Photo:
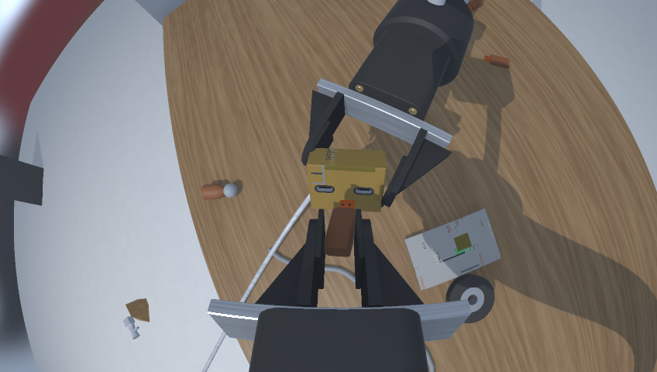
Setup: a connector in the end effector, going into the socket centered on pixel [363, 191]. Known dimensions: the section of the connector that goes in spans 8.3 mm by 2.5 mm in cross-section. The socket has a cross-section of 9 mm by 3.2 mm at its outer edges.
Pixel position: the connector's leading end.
(347, 201)
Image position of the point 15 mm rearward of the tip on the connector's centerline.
(342, 225)
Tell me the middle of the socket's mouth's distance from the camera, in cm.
14.6 cm
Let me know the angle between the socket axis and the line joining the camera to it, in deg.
43
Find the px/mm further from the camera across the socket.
1.3
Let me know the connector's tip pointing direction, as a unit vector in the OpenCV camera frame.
[0.20, -0.74, 0.64]
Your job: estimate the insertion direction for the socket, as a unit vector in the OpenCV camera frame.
[0.11, -0.69, 0.72]
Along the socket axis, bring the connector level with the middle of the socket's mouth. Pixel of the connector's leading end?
(349, 186)
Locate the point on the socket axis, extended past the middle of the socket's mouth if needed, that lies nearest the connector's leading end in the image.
(363, 206)
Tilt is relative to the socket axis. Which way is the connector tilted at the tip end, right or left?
Right
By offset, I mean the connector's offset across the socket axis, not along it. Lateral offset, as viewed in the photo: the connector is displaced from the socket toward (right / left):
Left
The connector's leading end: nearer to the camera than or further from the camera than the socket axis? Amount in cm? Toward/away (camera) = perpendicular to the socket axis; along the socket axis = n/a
0.30 cm nearer
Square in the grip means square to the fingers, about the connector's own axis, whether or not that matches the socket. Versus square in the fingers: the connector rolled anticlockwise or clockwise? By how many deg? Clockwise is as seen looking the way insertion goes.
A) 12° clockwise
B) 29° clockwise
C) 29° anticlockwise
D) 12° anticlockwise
D
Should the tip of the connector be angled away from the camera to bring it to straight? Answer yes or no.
yes
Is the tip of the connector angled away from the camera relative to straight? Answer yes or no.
no
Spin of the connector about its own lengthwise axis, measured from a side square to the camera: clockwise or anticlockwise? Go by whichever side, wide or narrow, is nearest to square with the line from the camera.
anticlockwise
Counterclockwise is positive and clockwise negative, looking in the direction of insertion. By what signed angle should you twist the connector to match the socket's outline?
-11°
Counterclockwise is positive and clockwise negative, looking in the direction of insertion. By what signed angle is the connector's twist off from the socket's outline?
+11°
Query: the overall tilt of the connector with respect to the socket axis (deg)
8
